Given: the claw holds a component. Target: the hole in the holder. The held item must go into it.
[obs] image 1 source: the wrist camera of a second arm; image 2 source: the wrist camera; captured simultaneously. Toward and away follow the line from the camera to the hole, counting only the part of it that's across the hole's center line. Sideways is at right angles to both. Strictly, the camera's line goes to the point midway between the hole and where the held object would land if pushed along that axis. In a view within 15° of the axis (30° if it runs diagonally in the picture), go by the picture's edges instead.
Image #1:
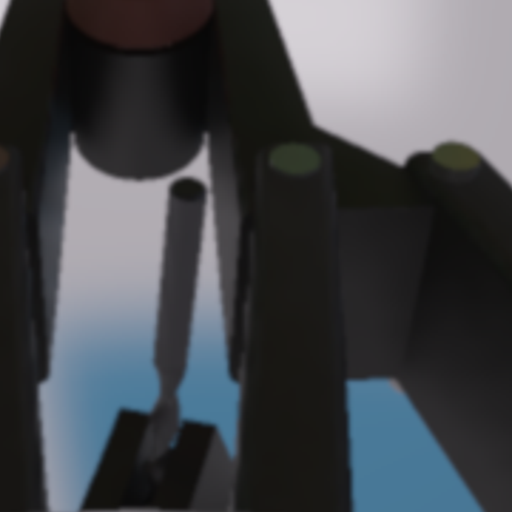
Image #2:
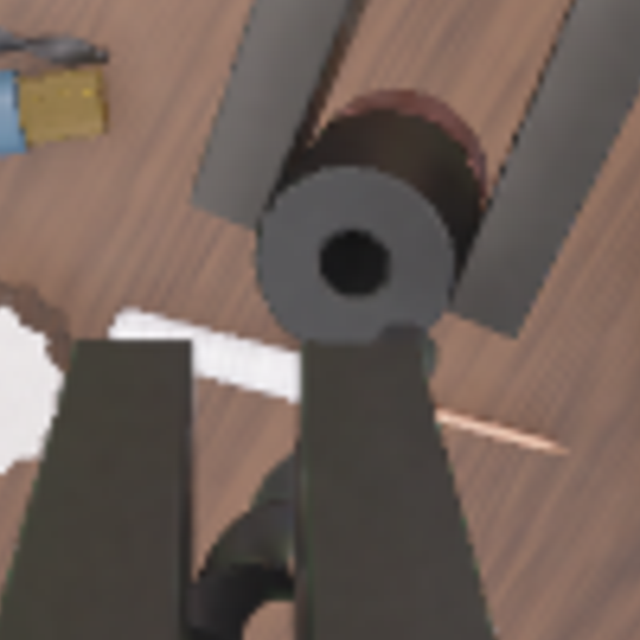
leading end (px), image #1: (188, 185)
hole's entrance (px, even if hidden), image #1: (139, 136)
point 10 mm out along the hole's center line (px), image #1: (139, 187)
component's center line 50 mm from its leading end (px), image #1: (164, 411)
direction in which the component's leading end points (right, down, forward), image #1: [0.05, -0.88, -0.47]
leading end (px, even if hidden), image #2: (404, 354)
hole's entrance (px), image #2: (352, 266)
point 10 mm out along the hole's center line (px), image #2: (334, 303)
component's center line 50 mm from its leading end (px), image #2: (301, 504)
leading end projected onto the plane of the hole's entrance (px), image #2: (421, 311)
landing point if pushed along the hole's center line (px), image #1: (191, 129)
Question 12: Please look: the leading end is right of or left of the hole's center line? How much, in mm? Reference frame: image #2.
right, 7.1 mm
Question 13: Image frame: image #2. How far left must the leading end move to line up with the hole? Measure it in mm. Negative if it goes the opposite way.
7.1
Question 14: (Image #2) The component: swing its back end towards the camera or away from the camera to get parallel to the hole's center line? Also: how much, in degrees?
away, 8°
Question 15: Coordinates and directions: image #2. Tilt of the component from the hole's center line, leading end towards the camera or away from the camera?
away
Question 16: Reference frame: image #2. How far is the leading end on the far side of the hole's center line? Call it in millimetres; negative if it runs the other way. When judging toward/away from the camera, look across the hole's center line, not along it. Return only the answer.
1.2
